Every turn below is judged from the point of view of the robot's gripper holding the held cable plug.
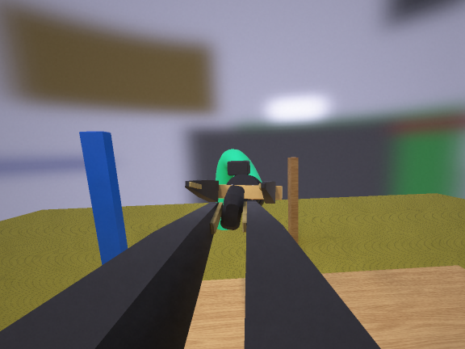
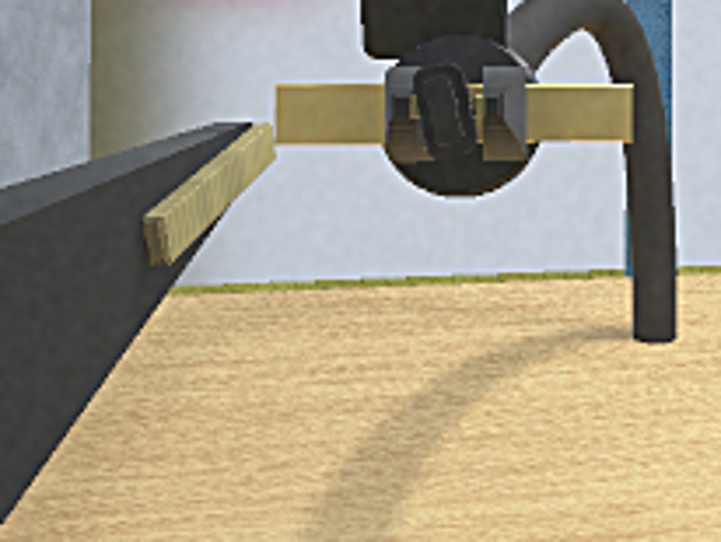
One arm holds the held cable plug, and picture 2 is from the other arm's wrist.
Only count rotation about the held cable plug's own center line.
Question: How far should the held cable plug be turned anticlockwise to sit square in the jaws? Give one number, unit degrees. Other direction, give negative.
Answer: 12
